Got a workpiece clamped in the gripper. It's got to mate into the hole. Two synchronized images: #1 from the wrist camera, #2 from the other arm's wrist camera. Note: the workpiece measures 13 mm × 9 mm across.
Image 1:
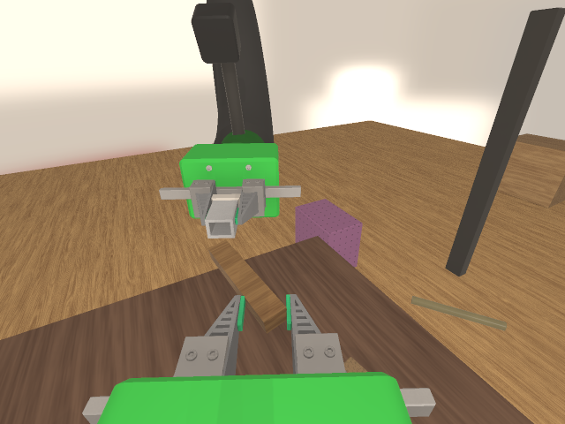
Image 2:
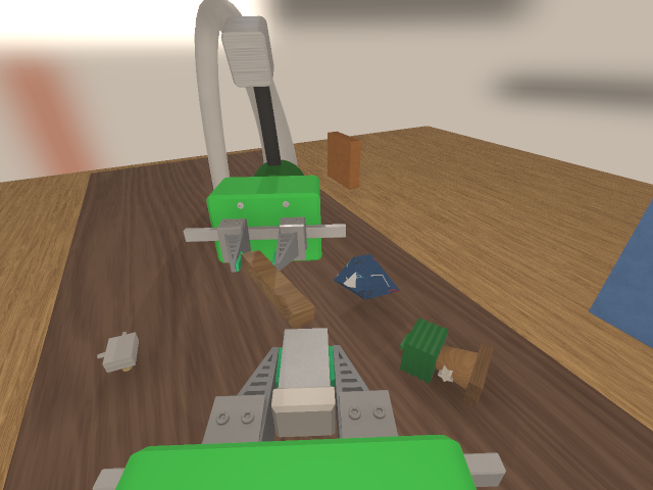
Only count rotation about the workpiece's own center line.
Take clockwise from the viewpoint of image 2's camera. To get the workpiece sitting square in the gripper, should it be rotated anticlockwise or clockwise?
anticlockwise
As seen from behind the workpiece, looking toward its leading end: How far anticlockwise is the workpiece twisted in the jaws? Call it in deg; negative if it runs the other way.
8
